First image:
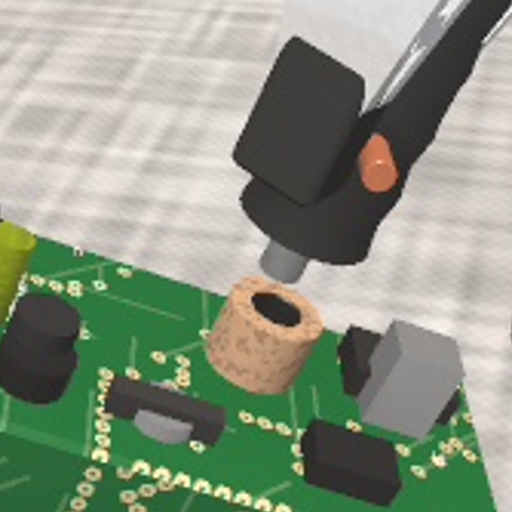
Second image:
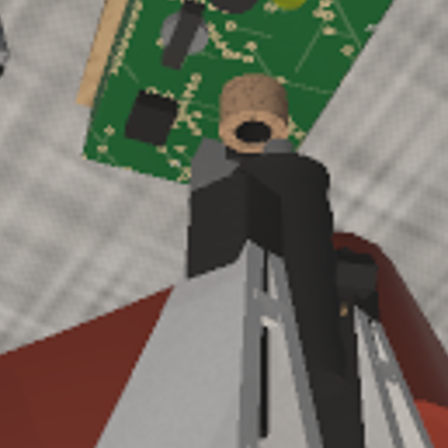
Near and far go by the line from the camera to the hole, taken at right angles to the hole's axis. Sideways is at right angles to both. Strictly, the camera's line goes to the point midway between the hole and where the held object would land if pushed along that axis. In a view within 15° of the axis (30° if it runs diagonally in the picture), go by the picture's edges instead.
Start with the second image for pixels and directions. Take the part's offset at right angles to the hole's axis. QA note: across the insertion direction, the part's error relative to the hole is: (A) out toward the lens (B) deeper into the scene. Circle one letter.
B

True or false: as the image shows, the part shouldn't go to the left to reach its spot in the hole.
False
